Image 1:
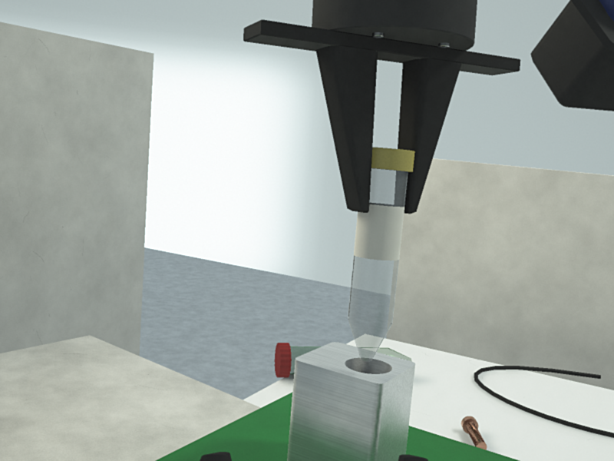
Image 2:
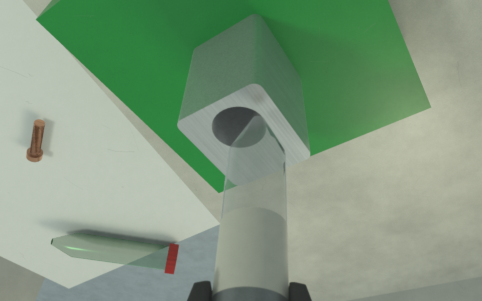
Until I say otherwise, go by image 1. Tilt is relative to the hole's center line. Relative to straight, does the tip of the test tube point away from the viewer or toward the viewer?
toward
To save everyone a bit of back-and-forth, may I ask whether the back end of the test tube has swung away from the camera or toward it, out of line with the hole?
Away
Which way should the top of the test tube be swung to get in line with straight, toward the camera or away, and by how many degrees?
Toward the camera, 3°
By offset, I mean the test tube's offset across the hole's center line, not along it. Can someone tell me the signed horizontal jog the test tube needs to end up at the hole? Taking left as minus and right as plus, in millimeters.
+1.4 mm
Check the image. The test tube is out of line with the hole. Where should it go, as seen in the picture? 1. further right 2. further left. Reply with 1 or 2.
1
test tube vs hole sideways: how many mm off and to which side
1.4 mm, left
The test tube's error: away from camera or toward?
Toward the camera.
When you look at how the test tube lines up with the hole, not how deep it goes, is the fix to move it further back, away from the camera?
Yes
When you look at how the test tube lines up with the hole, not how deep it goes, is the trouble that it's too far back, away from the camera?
No
